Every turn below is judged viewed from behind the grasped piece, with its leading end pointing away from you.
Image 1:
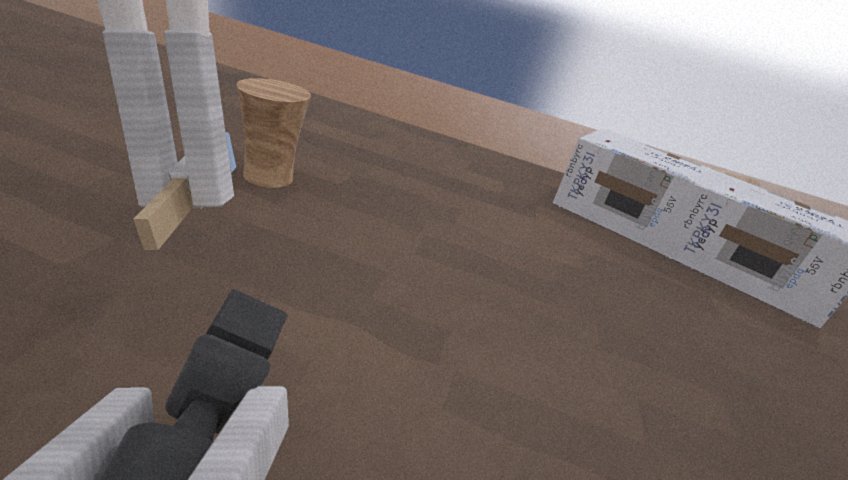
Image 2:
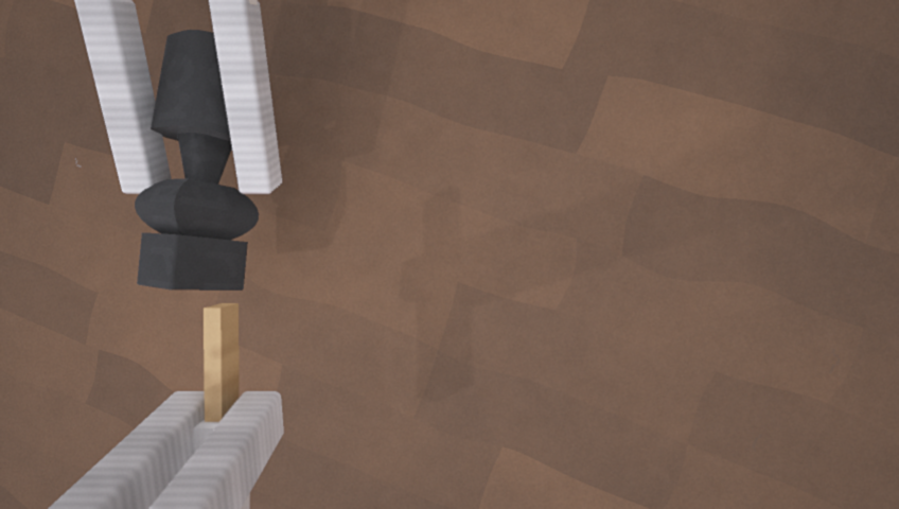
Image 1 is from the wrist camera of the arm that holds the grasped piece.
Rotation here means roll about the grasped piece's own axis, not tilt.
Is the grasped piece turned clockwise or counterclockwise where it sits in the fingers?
clockwise

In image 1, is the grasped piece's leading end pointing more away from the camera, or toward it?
away

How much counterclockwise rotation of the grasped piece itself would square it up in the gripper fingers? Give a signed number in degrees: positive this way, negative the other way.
31
